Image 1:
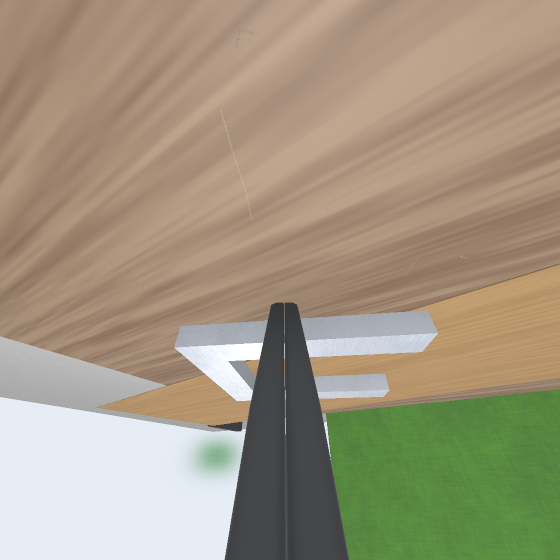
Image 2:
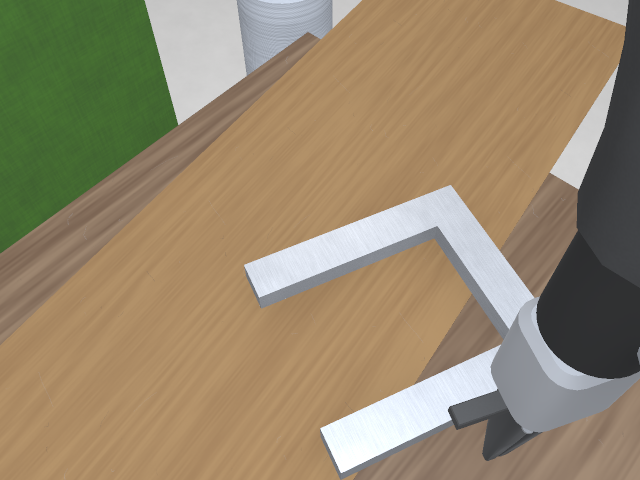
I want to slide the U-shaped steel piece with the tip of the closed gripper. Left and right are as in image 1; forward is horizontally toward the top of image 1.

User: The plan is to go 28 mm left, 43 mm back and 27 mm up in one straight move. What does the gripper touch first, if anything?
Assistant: Nothing
